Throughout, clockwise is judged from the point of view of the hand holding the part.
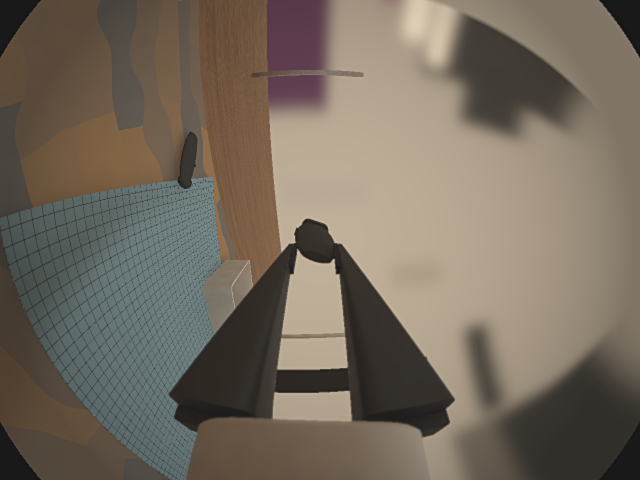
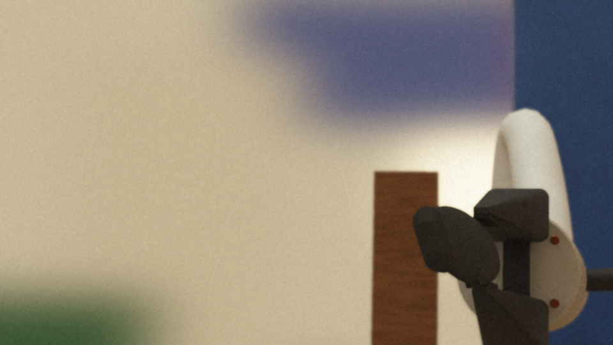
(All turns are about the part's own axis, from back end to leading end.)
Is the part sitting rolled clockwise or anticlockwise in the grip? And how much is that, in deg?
20 deg clockwise

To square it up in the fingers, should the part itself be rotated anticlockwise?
Yes
